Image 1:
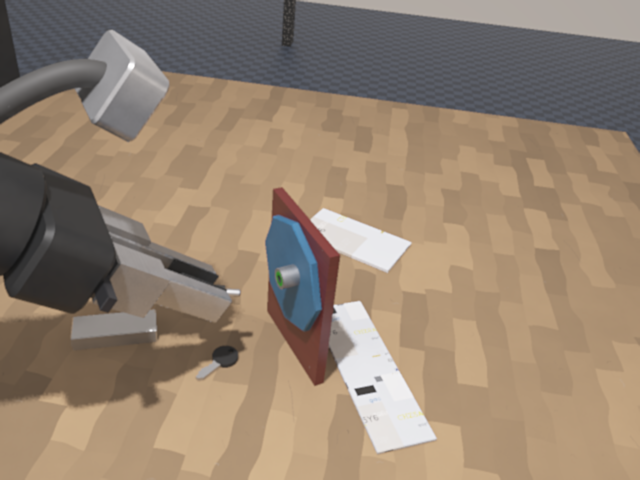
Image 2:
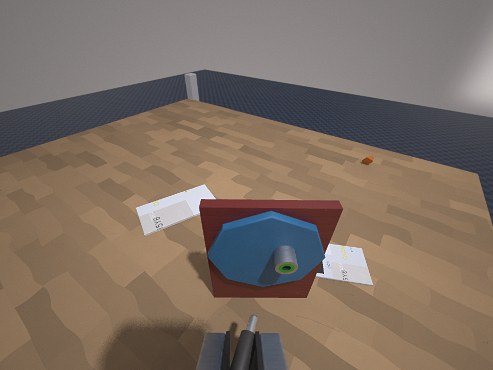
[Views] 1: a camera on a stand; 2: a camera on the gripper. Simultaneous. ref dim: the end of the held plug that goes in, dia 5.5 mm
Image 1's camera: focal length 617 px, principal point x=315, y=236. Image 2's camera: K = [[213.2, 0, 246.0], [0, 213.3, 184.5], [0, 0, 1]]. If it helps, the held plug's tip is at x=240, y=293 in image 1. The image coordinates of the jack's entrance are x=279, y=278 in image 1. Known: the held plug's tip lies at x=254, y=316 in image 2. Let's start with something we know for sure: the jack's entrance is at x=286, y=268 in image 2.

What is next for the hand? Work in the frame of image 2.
Swing the held plug's rear end 16° right and 10° to the far side, pivoting on its tip. Shift the held plug 23.1 mm right and 19.8 mm to the near side. Then slide it straight in.
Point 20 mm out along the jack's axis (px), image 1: x=251, y=285
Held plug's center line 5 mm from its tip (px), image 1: x=233, y=292
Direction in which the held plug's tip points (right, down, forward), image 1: [0.96, 0.08, 0.25]
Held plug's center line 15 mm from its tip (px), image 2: x=247, y=342
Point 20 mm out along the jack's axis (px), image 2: x=291, y=300
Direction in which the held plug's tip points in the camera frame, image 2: [0.30, -0.48, 0.83]
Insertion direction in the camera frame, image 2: [0.00, -0.62, 0.79]
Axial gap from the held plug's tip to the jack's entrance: 19.8 mm
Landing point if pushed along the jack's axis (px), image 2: x=253, y=285
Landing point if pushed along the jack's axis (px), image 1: x=266, y=286

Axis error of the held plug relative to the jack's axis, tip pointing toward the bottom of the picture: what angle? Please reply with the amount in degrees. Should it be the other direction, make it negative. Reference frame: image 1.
17
